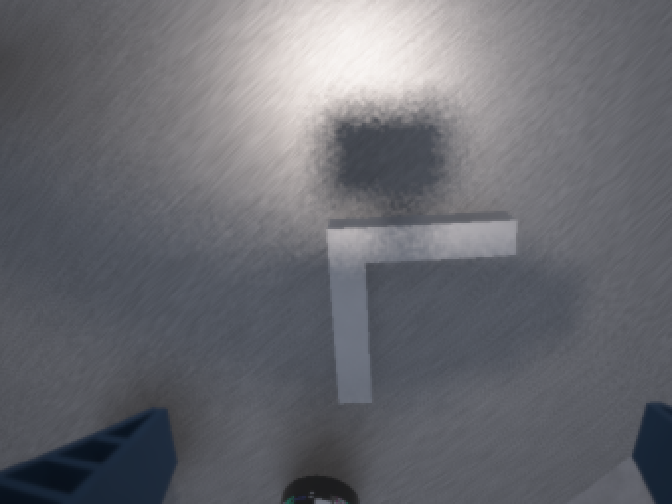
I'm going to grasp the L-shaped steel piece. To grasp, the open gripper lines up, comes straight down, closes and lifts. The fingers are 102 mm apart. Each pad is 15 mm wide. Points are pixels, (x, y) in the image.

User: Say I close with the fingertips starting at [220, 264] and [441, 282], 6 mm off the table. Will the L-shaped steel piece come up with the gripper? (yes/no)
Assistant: yes
